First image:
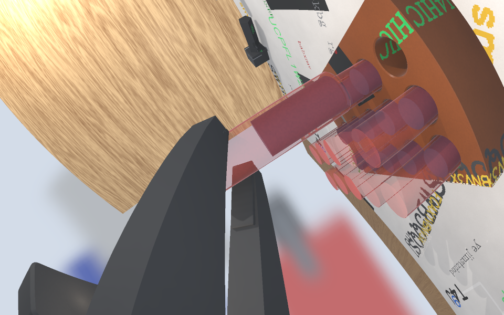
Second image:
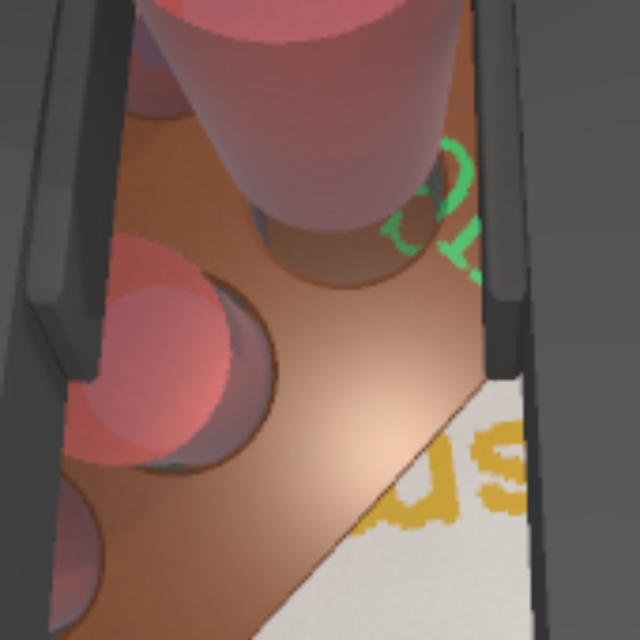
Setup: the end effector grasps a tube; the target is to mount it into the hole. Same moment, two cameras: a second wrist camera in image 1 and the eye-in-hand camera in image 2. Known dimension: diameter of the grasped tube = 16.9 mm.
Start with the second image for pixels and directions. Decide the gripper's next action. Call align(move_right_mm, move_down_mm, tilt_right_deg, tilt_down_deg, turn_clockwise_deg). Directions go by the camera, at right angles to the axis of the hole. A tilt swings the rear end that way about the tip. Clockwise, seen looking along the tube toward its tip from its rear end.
align(0.2, 0.1, 0, 0, 0)
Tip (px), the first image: (337, 90)
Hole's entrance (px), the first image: (389, 57)
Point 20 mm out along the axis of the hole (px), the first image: (355, 78)
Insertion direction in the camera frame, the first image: [0.84, -0.54, -0.05]
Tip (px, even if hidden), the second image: (329, 122)
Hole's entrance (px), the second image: (344, 185)
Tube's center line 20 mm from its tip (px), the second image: (318, 60)
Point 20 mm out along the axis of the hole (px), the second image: (336, 146)
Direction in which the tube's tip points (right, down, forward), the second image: [-0.04, 0.31, 0.95]
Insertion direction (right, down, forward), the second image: [-0.03, 0.31, 0.95]
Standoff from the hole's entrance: 29 mm
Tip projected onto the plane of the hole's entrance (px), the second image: (341, 184)
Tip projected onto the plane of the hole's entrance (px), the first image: (389, 58)
